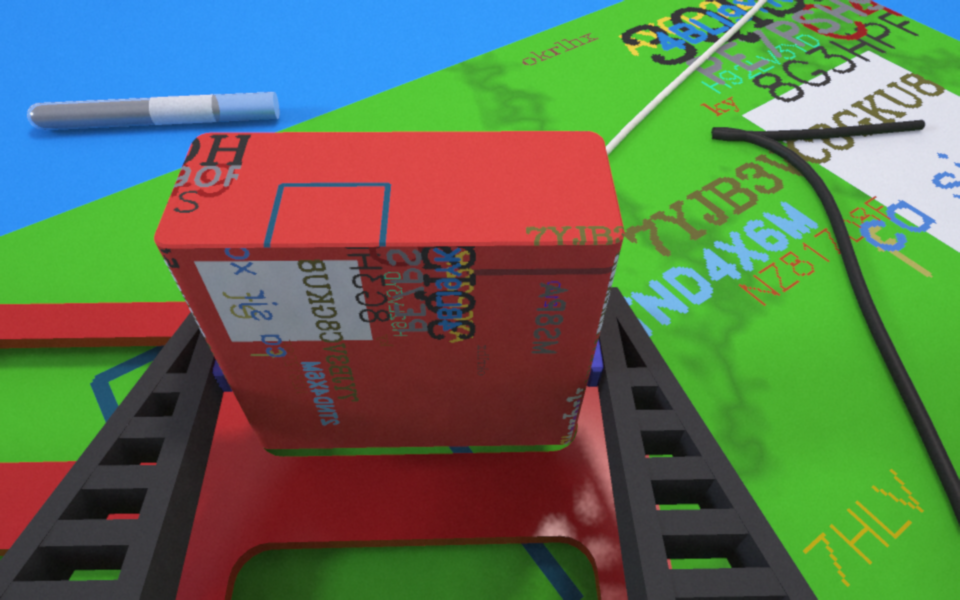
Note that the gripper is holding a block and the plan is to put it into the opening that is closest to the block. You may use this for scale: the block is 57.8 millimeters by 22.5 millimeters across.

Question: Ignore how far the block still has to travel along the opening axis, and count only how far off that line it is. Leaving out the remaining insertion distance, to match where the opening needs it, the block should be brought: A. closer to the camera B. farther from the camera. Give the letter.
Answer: B
